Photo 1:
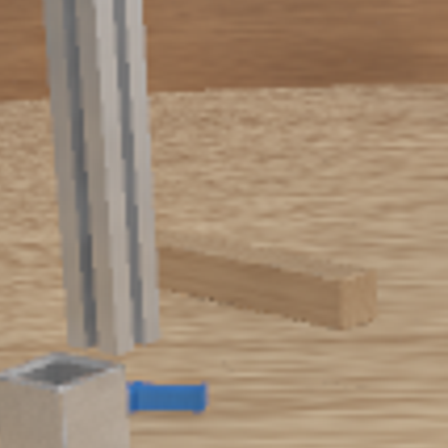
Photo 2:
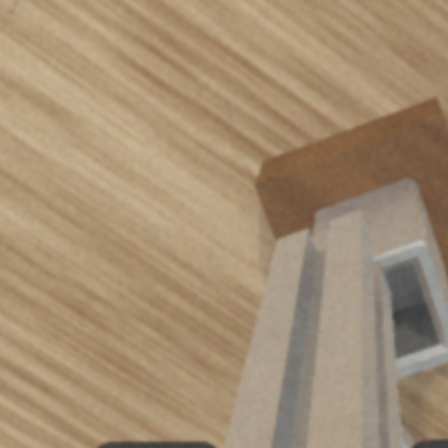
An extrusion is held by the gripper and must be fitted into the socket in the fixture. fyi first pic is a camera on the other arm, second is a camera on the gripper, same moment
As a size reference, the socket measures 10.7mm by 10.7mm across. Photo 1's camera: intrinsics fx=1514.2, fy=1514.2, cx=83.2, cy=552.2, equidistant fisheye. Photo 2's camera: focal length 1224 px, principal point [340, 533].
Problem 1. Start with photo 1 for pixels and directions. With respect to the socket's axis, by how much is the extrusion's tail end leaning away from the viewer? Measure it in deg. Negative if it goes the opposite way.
-0.8
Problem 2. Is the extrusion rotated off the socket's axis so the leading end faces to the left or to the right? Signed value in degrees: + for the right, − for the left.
-0.5
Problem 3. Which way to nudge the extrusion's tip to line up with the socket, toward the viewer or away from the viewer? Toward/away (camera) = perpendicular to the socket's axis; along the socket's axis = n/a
Away
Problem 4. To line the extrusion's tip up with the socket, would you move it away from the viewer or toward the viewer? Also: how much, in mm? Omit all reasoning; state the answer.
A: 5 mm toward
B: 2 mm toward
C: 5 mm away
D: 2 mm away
C
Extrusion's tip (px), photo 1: [114, 342]
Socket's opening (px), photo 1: [58, 368]
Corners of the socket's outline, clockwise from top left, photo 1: [9, 372], [56, 355], [106, 364], [59, 383]
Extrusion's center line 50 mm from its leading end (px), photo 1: [93, 12]
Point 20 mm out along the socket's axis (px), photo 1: [47, 243]
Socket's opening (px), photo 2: [385, 321]
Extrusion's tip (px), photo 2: [334, 266]
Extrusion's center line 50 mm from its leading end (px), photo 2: [322, 430]
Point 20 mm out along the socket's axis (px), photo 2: [388, 379]
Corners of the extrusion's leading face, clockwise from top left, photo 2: [277, 239], [361, 209], [390, 292], [308, 320]
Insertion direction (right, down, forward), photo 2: [0.01, -0.46, 0.89]
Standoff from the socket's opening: 5 mm
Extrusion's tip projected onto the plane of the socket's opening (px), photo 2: [335, 254]
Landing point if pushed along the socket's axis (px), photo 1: [116, 372]
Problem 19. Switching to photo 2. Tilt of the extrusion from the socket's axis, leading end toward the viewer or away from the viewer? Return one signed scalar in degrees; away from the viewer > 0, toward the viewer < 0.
1.0
